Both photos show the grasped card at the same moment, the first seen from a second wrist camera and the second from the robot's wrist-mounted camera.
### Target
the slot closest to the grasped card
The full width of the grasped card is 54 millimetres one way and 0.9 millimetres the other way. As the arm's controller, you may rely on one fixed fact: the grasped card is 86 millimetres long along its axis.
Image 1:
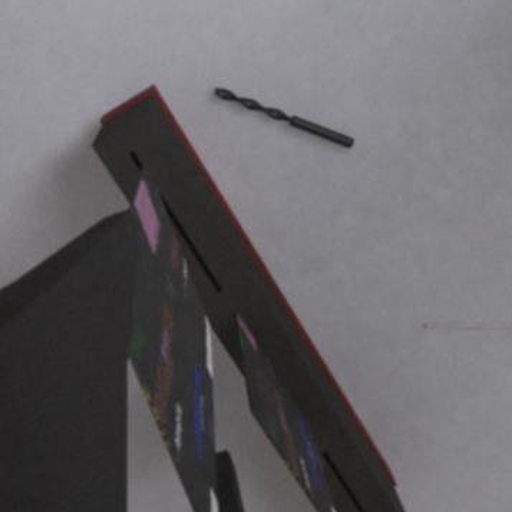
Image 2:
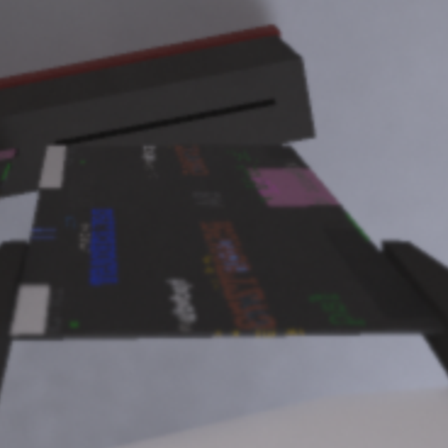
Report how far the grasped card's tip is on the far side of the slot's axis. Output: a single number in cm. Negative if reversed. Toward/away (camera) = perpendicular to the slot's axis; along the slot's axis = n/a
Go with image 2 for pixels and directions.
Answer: 0.04

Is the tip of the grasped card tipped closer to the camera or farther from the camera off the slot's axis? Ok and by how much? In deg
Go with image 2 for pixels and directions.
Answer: 1 degree farther

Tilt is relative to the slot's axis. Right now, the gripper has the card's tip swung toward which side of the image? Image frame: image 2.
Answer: Left

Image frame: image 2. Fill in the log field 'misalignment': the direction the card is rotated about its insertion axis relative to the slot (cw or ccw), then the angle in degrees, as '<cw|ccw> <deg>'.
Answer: cw 11
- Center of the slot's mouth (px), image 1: [177, 224]
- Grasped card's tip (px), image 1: [178, 247]
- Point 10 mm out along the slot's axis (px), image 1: [177, 235]
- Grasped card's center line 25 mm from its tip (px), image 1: [175, 282]
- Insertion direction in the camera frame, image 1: [0.00, -0.29, 0.96]
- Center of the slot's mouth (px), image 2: [164, 122]
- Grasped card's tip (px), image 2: [169, 147]
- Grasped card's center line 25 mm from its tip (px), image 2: [180, 182]
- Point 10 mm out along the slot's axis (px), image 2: [166, 134]
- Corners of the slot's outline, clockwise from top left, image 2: [56, 140], [272, 98], [273, 105], [58, 147]
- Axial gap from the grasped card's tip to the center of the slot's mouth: 1.93 cm
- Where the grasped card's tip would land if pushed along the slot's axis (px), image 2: [165, 124]
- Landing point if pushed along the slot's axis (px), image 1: [178, 223]
